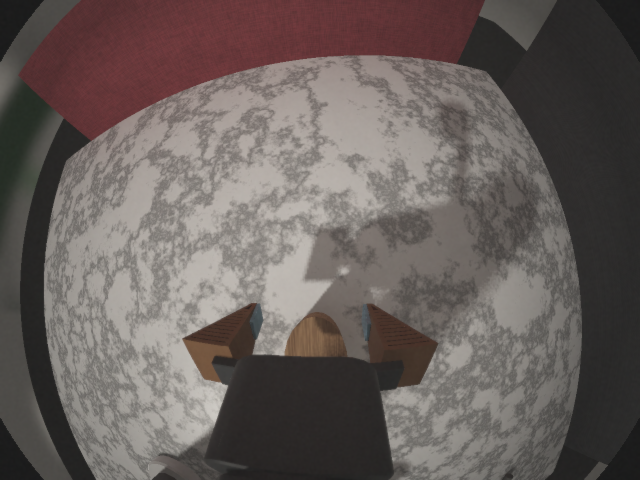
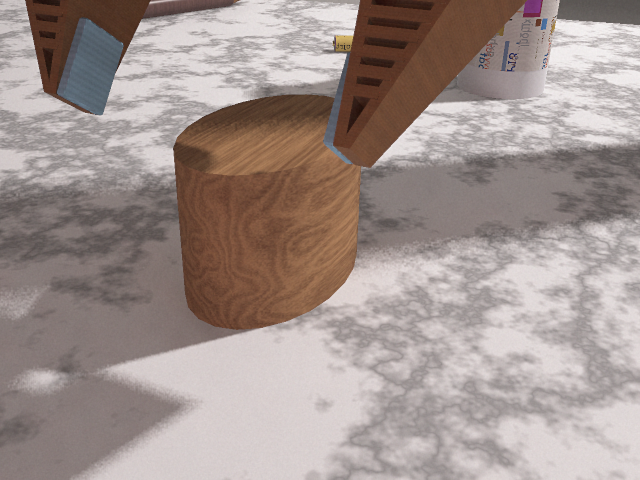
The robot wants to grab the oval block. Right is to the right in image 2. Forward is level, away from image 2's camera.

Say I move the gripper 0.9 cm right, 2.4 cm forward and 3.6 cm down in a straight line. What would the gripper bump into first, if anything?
Nothing
